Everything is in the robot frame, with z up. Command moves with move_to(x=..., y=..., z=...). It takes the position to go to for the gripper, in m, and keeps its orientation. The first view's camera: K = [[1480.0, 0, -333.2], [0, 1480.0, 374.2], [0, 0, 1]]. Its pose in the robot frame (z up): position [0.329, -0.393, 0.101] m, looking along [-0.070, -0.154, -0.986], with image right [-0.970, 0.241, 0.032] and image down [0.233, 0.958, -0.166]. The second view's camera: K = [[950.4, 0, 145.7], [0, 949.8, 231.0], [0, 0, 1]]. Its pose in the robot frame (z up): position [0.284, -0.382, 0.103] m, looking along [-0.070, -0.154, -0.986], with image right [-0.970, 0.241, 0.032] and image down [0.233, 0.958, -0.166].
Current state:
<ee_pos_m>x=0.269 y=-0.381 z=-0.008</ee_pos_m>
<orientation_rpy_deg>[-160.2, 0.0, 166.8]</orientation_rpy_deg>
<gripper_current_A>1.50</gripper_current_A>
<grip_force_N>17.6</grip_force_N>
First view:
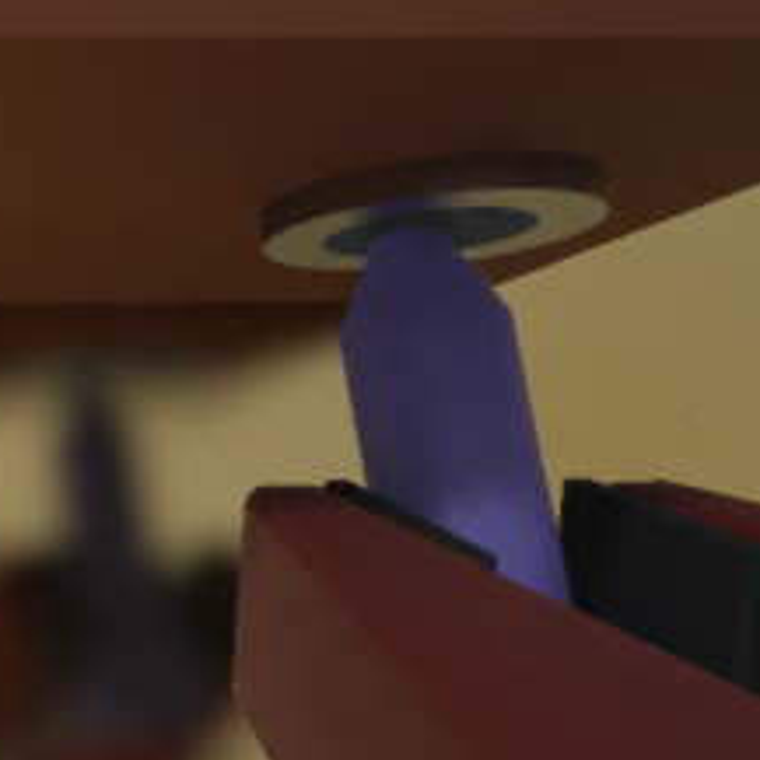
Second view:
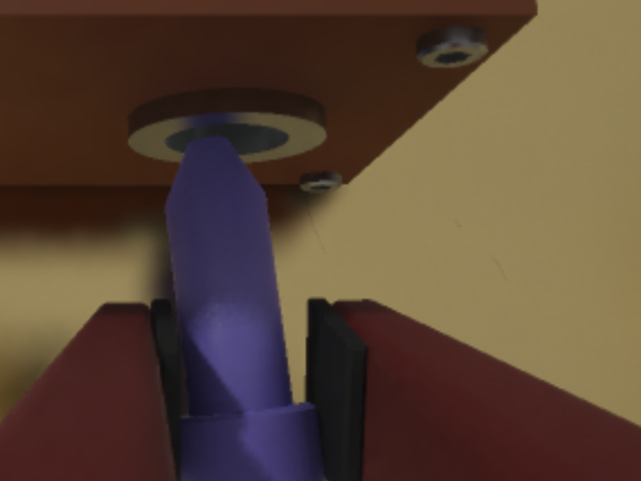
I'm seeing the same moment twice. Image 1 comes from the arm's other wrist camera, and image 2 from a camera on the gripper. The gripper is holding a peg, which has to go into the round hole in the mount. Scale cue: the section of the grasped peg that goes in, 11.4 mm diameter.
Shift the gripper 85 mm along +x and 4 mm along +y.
move_to(x=0.354, y=-0.377, z=-0.008)
